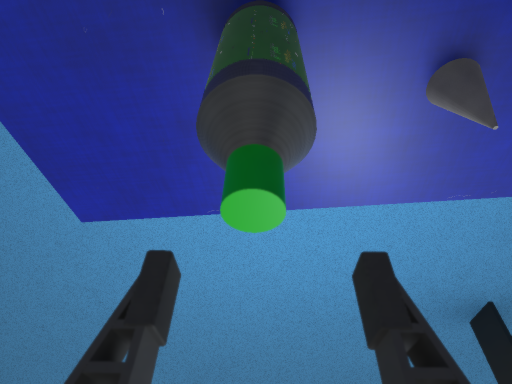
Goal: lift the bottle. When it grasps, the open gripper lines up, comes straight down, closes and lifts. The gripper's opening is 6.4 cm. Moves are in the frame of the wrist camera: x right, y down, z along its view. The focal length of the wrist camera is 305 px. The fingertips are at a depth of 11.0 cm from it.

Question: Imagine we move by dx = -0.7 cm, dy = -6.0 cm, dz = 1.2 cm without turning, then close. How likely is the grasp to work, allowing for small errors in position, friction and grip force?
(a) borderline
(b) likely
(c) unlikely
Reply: c

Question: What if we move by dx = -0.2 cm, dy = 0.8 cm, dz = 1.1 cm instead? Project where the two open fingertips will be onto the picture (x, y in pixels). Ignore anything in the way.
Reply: (178, 277) and (340, 278)

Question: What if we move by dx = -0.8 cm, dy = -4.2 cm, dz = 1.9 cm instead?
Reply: (169, 154) and (320, 153)

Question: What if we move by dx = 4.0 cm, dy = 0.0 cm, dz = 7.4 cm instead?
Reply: (275, 234) and (382, 235)

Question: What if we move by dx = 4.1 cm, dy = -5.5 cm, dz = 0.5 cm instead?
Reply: (287, 116) and (459, 114)

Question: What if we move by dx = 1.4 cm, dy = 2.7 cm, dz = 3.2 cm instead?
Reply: (224, 304) and (362, 305)

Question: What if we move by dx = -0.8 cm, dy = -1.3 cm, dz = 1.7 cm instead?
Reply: (168, 221) and (321, 221)

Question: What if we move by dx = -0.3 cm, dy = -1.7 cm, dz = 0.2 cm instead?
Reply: (172, 216) and (346, 217)

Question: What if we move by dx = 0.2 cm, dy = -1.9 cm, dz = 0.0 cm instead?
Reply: (182, 211) and (360, 212)
